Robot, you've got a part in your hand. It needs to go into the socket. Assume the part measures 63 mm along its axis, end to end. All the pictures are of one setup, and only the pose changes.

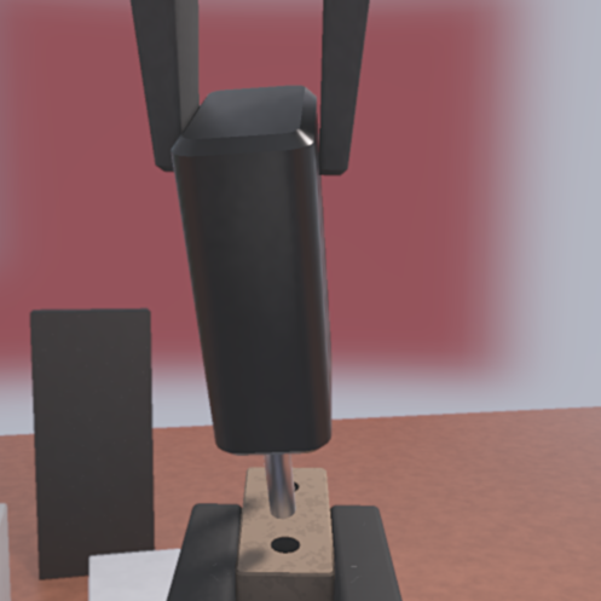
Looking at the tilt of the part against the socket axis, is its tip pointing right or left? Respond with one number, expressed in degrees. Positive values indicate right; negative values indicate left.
+5
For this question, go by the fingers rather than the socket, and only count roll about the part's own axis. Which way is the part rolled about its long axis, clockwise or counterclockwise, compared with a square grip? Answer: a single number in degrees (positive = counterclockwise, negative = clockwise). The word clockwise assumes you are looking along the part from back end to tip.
0
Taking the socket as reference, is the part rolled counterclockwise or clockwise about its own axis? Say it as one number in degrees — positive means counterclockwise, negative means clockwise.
-3
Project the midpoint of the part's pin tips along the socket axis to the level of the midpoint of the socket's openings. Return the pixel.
[285, 508]

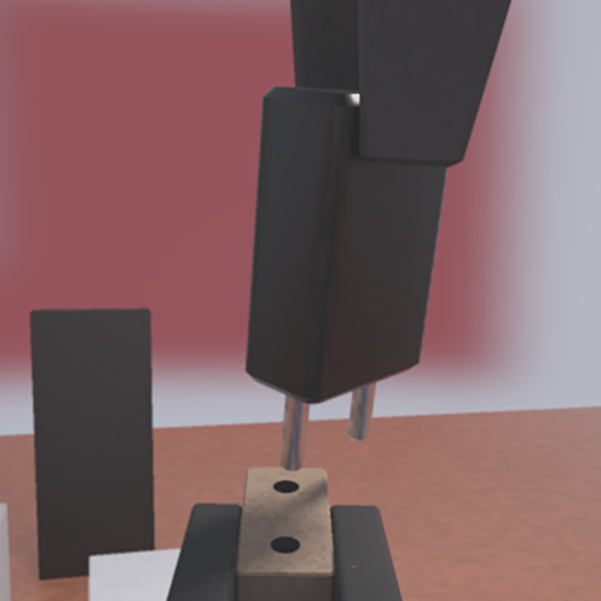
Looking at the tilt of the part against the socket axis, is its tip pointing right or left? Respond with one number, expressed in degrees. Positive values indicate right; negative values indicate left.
-4
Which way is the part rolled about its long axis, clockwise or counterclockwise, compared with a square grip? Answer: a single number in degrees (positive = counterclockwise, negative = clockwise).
+31
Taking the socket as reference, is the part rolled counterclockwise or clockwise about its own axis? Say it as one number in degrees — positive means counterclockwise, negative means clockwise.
-43
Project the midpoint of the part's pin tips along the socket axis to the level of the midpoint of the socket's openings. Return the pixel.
[325, 485]

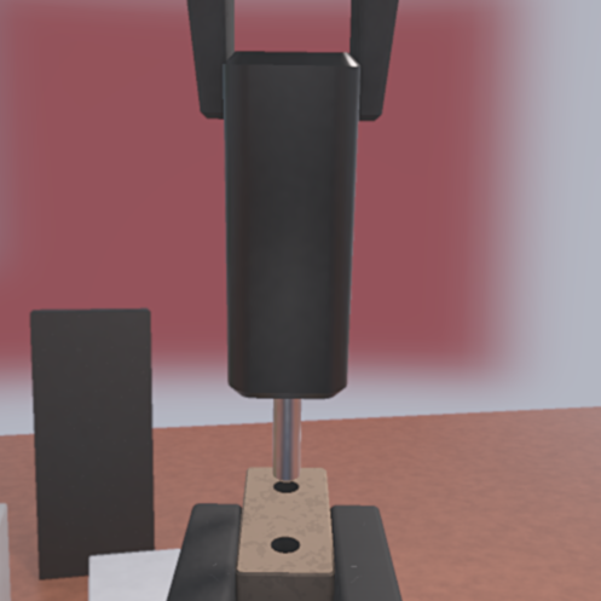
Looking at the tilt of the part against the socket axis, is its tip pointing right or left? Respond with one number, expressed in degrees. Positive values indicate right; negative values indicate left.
0
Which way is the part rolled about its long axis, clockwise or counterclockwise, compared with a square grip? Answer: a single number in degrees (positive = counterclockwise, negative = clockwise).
0
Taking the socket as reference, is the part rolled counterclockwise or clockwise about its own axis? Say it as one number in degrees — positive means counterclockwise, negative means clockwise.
0
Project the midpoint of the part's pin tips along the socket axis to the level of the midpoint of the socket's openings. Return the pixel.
[285, 513]
